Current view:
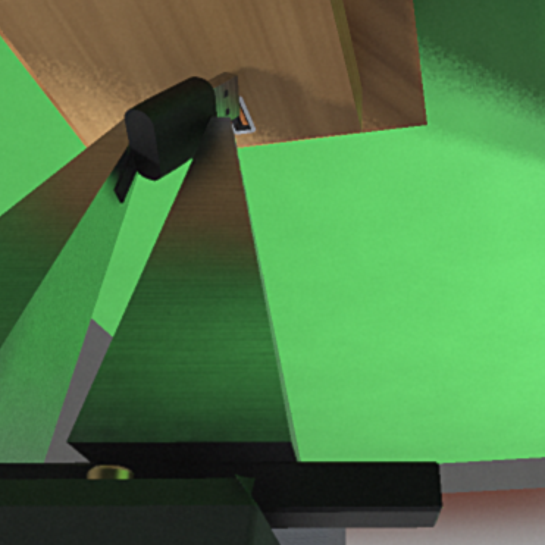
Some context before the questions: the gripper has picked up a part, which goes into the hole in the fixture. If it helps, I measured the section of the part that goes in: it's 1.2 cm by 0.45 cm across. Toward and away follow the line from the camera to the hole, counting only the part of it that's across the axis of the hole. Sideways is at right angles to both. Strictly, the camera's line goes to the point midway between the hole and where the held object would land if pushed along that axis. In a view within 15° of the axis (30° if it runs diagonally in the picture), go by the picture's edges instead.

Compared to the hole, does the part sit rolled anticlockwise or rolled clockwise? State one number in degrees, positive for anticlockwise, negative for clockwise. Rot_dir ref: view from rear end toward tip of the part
-9.2
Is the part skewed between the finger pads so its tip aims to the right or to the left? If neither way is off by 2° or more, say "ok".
Right
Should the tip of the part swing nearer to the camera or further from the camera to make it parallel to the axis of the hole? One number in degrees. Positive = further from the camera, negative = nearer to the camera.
-7.2
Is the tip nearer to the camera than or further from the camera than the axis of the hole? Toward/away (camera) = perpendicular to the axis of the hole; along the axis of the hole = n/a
Nearer
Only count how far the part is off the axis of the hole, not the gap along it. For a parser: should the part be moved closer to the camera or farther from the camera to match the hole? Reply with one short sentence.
It should be moved farther from the camera.
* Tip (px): (232, 93)
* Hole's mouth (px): (236, 115)
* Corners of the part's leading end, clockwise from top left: (224, 71), (238, 74), (240, 114), (227, 111)
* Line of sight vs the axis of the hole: 43.8°
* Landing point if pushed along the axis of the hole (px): (234, 87)
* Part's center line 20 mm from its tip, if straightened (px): (218, 145)
